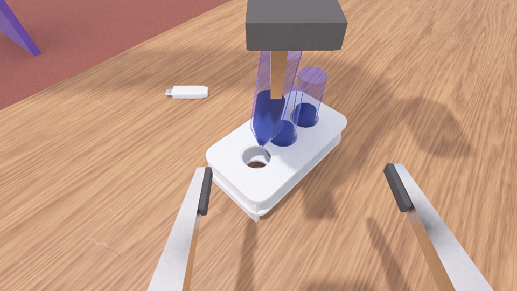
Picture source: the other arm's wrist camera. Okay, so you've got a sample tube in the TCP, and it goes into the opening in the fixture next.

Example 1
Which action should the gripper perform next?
Swing the sample tube's rear end 6° left, pivoting on its tip. Move the sample tube 3.0 mm left and 3.9 mm toward the camera. Then guide it straight in.

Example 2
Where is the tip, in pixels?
(261, 143)

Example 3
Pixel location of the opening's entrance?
(256, 155)

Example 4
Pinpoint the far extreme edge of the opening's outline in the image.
(256, 144)

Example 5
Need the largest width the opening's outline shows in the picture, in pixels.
29

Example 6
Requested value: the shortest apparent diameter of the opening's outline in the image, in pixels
23

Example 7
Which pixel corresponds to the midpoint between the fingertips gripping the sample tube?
(275, 80)

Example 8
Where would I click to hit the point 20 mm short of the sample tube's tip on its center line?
(266, 122)

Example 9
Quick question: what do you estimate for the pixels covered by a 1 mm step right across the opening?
1.6

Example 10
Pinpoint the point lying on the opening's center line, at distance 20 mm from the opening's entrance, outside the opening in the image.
(256, 134)

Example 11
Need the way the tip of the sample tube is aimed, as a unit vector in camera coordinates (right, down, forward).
[-0.12, 0.63, 0.77]

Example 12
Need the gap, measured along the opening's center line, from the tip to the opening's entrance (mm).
6.9
